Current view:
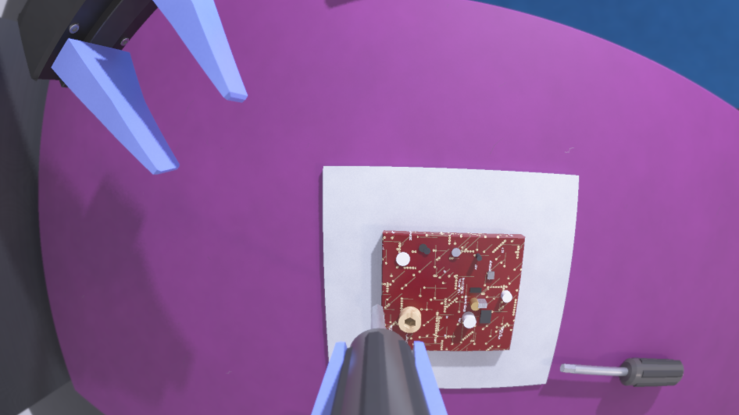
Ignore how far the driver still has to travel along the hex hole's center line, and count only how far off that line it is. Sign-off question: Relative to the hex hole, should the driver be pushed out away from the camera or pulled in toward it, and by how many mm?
Out away from the camera, 6.7 mm
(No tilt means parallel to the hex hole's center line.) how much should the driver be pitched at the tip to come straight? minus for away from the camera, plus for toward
+10°
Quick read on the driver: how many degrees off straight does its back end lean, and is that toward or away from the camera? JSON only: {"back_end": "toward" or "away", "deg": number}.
{"back_end": "toward", "deg": 10}
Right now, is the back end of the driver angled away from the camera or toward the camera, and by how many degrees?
Toward the camera, 10 degrees
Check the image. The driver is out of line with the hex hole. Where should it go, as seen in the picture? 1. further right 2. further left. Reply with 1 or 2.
1
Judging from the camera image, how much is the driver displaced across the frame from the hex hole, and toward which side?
19.5 mm toward the left
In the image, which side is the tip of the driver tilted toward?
Left
